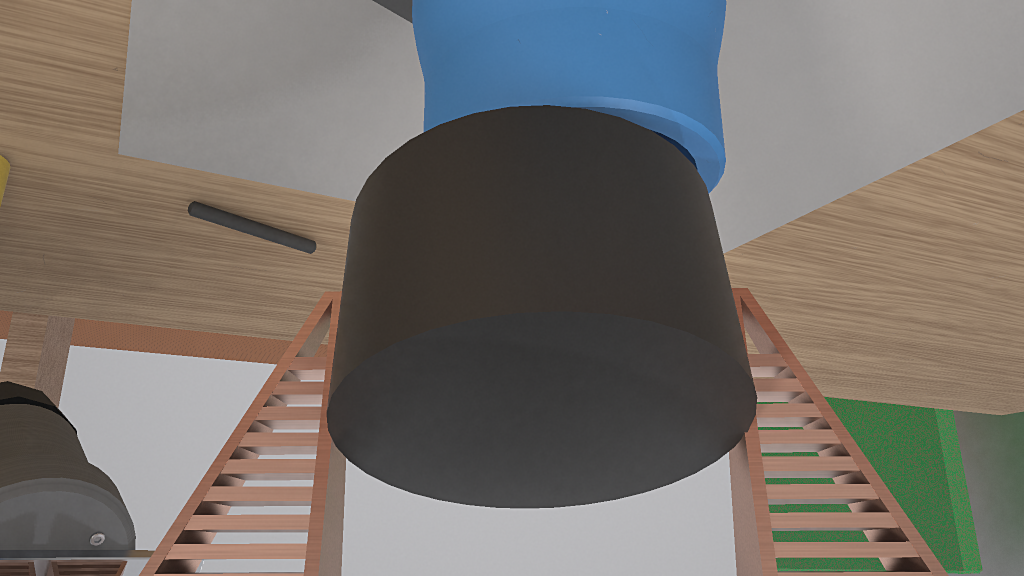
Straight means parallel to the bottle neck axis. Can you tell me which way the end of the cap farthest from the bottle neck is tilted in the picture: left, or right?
Right

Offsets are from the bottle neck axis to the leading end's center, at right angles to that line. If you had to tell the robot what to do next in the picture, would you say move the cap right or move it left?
I'd say move it right.

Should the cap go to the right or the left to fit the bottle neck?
It should go to the right.

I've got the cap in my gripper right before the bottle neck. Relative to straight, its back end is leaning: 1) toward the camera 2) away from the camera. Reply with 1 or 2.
1

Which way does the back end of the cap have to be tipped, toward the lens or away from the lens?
Away from the lens

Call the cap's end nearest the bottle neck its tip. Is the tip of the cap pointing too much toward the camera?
No

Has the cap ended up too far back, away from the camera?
No

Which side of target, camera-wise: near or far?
Near.
